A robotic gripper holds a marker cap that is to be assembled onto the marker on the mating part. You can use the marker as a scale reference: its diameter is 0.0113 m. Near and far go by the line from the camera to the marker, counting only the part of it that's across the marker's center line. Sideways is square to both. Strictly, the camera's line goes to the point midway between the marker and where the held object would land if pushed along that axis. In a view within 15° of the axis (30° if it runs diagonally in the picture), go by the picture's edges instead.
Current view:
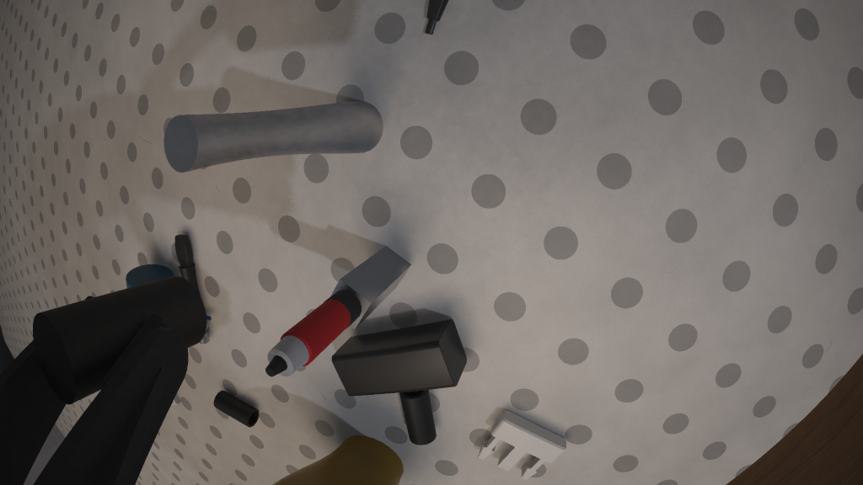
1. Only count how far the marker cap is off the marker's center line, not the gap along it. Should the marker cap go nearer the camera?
No
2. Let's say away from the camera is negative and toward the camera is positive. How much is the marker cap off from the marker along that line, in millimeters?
+21 mm
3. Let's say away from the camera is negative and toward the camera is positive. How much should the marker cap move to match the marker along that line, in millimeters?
-21 mm
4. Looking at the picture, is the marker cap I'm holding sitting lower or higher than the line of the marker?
higher
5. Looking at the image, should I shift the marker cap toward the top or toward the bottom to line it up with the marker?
Shift it toward the bottom of the image.
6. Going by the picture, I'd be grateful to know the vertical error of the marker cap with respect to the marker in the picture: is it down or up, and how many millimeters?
Up, 26 mm
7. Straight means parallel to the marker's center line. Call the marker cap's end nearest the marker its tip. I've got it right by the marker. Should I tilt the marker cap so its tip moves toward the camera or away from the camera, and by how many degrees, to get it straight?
Tip toward the camera, 10°
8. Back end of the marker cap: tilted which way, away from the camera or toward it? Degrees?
Toward the camera, 10°
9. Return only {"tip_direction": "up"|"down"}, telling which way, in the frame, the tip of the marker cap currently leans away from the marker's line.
{"tip_direction": "down"}
